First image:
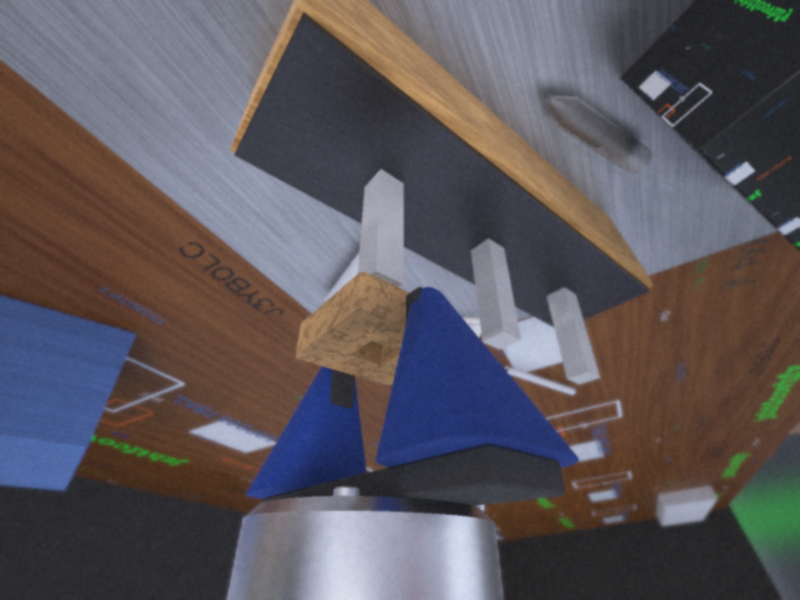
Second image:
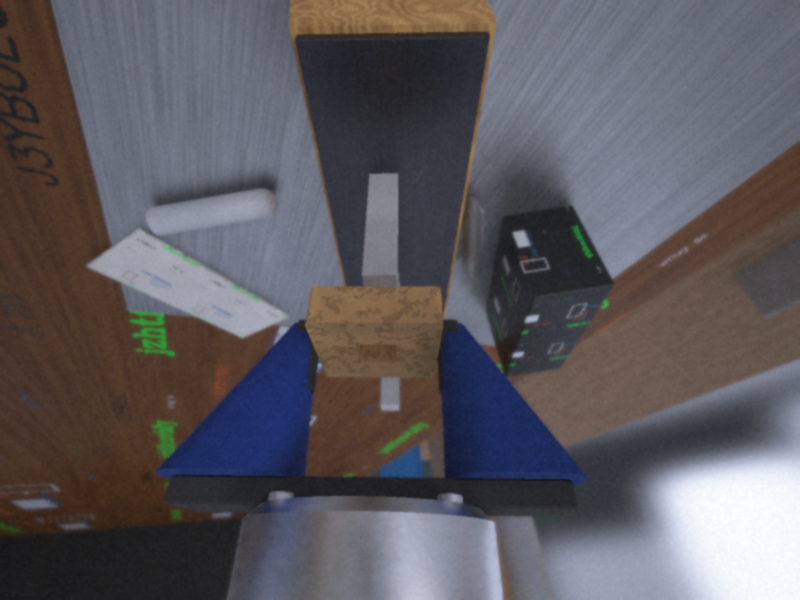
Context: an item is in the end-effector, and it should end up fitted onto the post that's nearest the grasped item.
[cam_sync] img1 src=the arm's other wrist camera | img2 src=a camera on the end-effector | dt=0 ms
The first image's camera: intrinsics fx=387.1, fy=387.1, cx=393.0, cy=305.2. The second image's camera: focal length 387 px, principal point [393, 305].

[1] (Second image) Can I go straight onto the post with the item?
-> Yes. It's lined up and straight, so push it straight on.

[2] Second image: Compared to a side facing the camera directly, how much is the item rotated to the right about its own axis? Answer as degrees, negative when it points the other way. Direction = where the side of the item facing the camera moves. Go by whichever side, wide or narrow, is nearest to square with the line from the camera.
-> -4

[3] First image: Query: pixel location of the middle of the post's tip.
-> [379, 285]

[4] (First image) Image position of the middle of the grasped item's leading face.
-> [377, 320]

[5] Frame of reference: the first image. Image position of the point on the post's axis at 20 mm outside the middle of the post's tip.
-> [377, 338]

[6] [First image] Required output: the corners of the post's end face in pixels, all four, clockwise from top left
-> [356, 287], [375, 270], [403, 284], [383, 298]

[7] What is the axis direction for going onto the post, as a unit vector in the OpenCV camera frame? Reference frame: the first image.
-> [0.01, -0.84, 0.55]

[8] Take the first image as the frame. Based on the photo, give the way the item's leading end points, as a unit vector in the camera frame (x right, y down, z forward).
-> [0.01, -0.84, 0.55]

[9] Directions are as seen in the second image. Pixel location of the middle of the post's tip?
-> [380, 285]

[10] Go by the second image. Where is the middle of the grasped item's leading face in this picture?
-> [378, 319]

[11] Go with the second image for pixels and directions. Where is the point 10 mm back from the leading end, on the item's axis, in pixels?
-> [377, 348]

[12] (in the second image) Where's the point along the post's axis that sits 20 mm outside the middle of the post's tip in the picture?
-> [377, 338]

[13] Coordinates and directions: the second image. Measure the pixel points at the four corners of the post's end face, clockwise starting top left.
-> [362, 275], [396, 275], [397, 294], [364, 294]

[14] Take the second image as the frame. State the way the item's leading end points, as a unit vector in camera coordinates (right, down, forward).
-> [0.02, -0.84, 0.55]

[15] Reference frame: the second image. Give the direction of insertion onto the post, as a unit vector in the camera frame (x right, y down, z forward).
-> [0.01, -0.84, 0.55]

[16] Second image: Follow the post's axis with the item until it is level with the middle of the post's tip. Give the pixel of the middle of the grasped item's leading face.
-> [380, 285]

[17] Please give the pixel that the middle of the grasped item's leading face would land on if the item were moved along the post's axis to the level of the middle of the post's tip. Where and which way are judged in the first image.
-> [379, 285]
